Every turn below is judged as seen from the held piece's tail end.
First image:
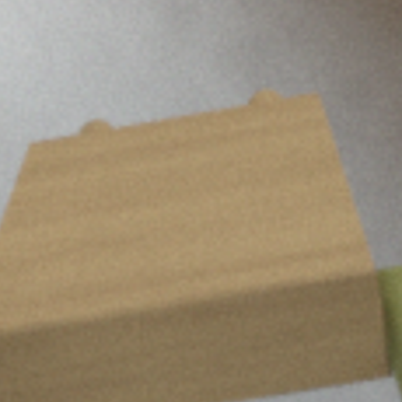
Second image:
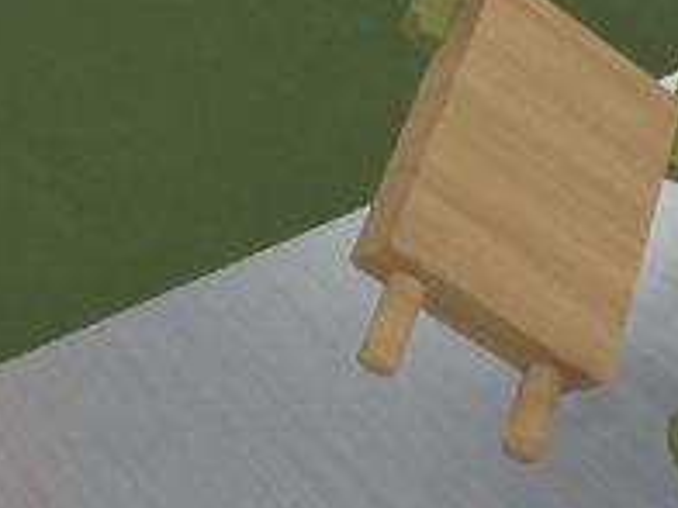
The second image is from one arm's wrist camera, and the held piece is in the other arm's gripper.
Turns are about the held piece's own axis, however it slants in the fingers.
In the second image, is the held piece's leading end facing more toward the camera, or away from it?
toward

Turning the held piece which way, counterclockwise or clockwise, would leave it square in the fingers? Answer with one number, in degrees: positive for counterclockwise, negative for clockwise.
-11

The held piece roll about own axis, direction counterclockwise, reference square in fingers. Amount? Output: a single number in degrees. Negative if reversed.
11
